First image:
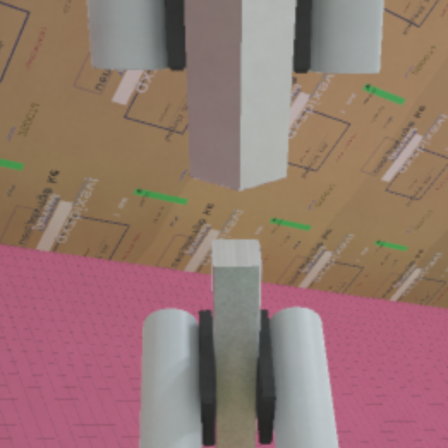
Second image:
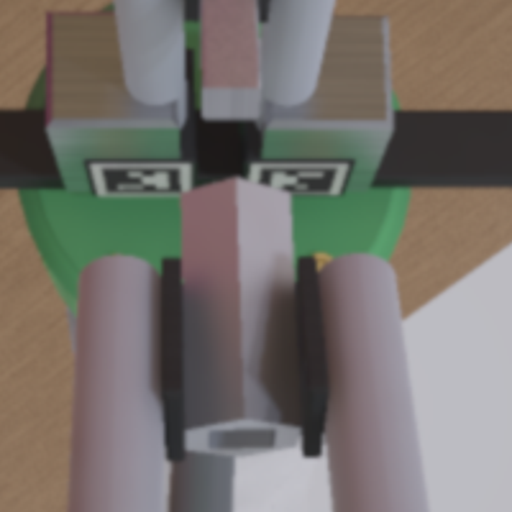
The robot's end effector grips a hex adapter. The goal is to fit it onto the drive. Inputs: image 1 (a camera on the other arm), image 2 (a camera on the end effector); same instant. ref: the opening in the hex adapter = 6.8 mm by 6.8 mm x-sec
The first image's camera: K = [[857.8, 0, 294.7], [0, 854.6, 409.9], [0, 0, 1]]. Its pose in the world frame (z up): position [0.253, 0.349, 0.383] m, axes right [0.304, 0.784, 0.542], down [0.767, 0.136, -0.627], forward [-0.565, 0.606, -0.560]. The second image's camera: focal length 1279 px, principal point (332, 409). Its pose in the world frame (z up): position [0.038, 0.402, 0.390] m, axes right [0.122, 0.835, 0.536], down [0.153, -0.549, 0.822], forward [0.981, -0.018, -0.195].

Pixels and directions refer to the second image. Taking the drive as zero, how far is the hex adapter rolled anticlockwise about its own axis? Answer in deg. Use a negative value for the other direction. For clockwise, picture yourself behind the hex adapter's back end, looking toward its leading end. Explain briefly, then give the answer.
Across its leading end, its midline runs from (181, 205) to (288, 205)
Matched to the drive, that would run from (181, 205) to (288, 205)
So it's rolled about 0°
Final answer: 0
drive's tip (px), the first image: (236, 252)
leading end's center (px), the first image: (237, 165)
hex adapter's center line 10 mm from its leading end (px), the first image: (238, 84)
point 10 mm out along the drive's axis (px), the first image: (237, 184)
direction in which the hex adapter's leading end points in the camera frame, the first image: [-0.05, 0.72, 0.69]
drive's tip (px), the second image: (231, 103)
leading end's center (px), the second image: (234, 205)
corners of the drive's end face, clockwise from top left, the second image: (202, 87), (261, 88), (259, 118), (202, 118)
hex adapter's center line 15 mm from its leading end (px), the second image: (239, 335)
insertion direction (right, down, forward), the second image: [-0.05, -0.95, 0.31]
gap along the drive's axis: 12.5 mm
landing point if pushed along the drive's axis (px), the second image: (231, 103)
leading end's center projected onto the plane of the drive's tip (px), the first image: (236, 252)
